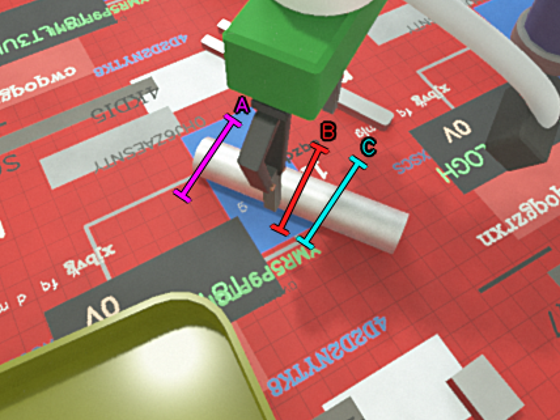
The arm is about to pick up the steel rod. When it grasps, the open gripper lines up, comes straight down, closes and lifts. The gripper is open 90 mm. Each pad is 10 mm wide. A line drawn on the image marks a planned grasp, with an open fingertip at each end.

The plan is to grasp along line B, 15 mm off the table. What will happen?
It's held firmly, and lifts cleanly.
